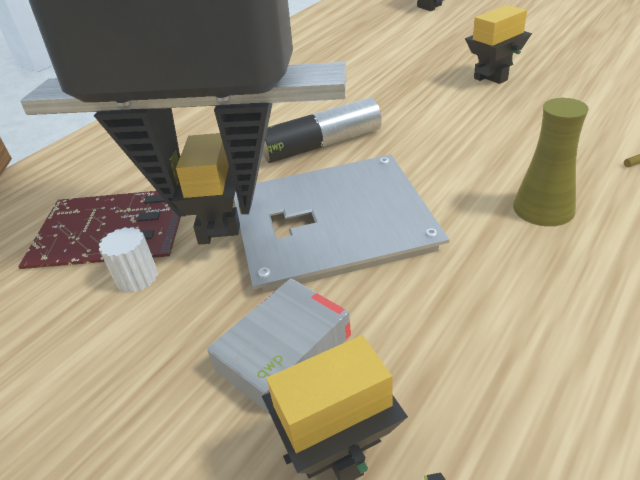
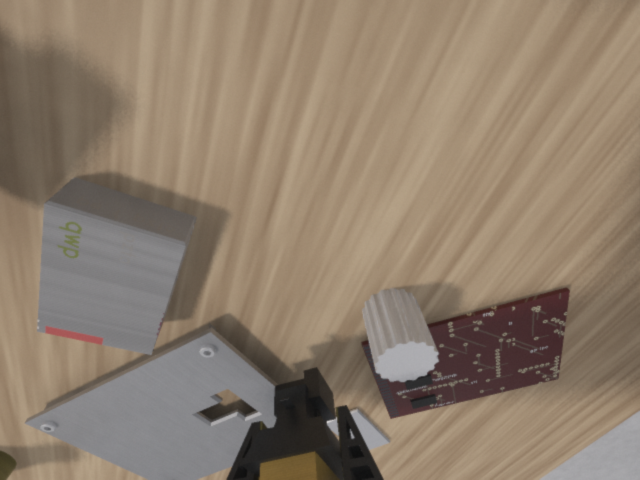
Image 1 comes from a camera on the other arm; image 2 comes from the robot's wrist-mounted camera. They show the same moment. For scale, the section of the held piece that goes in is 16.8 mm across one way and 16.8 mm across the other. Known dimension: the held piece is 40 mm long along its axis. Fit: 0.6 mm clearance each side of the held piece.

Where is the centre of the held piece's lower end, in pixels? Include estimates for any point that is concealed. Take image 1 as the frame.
[220, 232]
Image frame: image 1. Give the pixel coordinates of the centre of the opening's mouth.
[293, 220]
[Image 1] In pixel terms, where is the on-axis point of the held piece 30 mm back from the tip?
[206, 171]
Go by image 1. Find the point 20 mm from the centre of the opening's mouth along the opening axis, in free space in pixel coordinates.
[287, 182]
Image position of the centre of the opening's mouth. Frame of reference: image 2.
[223, 411]
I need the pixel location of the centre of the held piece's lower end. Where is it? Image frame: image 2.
[301, 384]
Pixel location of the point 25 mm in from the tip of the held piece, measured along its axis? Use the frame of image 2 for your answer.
[305, 467]
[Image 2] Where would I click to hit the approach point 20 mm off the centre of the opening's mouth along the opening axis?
[213, 473]
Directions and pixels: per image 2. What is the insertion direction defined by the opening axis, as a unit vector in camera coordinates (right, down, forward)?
[-0.07, -0.57, 0.82]
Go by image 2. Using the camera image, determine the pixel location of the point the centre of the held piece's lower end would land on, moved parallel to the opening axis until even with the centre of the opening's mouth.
[301, 382]
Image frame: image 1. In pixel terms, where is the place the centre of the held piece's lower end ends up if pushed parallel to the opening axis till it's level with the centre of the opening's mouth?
[220, 234]
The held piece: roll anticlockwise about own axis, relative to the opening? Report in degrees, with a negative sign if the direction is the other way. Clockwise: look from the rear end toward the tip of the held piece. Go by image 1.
-12
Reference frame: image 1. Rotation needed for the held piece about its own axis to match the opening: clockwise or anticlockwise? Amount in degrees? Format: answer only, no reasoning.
Anticlockwise, 12°
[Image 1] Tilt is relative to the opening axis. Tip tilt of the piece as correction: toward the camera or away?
As correction, the tip should be tilted 4° away from the camera.
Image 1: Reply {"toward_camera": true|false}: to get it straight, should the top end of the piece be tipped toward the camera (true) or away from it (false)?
{"toward_camera": true}
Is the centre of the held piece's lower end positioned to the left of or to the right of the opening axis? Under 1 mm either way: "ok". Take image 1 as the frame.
Left
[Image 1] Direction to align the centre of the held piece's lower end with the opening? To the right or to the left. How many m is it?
Right, 0.032 m
